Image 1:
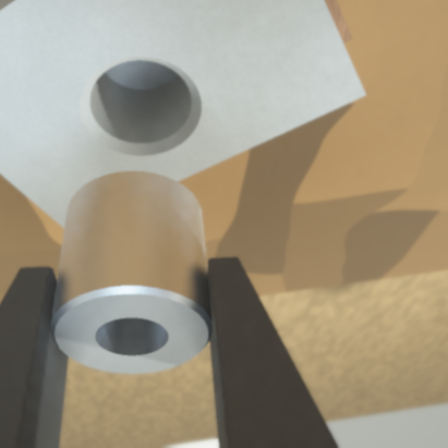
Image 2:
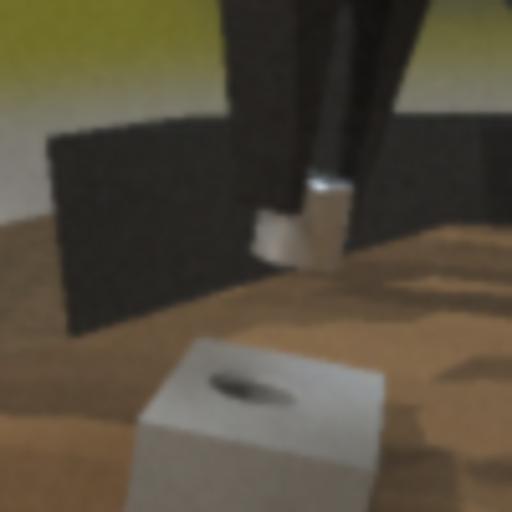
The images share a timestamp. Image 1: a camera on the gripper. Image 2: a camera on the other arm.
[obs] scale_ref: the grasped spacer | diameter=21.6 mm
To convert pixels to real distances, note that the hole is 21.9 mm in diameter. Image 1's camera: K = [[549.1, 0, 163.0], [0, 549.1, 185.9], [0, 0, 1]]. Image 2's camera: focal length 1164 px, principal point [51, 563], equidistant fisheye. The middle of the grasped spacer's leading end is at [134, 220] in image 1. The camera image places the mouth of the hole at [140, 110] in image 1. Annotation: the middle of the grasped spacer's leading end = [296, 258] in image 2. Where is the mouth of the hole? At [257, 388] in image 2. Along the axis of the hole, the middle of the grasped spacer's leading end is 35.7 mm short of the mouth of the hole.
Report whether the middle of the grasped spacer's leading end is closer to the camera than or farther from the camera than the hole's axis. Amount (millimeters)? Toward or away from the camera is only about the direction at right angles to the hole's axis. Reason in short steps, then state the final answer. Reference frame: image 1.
Image 1: leading end at [134, 220], hole at [140, 110]
Image 2: leading end at [296, 258], hole at [257, 388]
Let g be the gap along the axis, d the offset away from image 1's camera, and s the offset to the right in image 1
s ≈ -0.7 mm
In image 1 it looks 17.5 mm out along the axis: 0.6 g + 0.8 d = 17.5
In image 2 it looks 33.3 mm out along the axis: 0.95 g + 0.19 d - 0.23 s = 33.3
Solving: g = 35.9 mm, d = -5.0 mm
So: closer, 5.0 mm

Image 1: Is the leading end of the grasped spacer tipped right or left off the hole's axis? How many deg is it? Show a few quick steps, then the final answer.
Leading end at [134, 220]
20 mm back along its center line: [132, 331]
If it were straight, that would be at [132, 331]
The difference has a component of 0.0 px right
At about 7.48 px/mm, that's 0.0 / 7.48 = 0.0 mm
Its tail end leans asin(0.0 / 20) = 0° that way
So: 0°

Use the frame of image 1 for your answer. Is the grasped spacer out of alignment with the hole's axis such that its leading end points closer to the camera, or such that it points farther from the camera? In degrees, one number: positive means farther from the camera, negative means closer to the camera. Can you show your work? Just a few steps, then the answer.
If it were straight, the grasped spacer would be seen about 48° from end-on
It's seen about 48° from end-on
Its tail end leans 48 - 48 = 0°
So: 0
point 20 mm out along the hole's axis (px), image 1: [139, 174]
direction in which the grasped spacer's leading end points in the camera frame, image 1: [-0.02, -0.70, 0.71]
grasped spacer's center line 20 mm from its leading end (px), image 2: [309, 179]
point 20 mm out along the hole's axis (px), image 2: [270, 313]
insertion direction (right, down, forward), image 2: [-0.10, 0.88, 0.46]
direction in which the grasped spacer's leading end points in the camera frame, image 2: [-0.10, 0.88, 0.46]
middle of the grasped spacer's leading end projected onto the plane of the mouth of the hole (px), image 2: [273, 393]
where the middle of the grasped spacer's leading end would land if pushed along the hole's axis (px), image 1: [137, 91]
